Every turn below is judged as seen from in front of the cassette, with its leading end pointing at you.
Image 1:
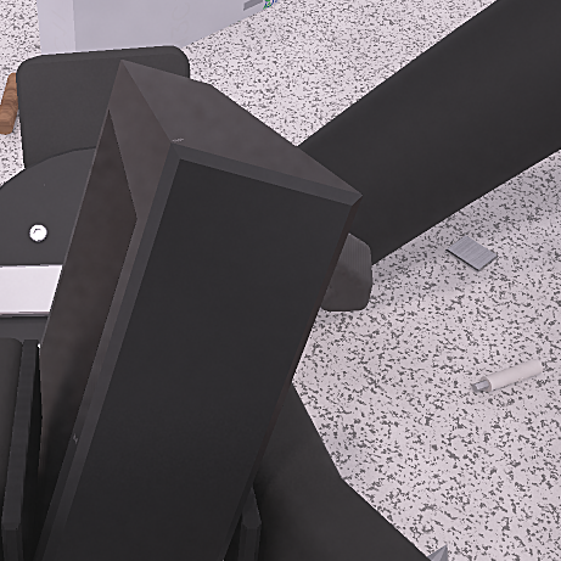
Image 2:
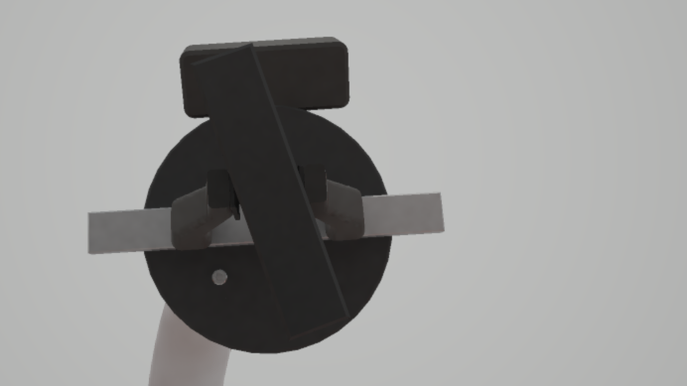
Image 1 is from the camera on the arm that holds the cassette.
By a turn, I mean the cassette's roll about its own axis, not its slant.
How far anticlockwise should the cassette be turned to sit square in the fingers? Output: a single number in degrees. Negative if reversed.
-16.5
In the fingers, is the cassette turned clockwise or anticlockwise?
anticlockwise
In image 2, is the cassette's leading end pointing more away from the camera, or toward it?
toward
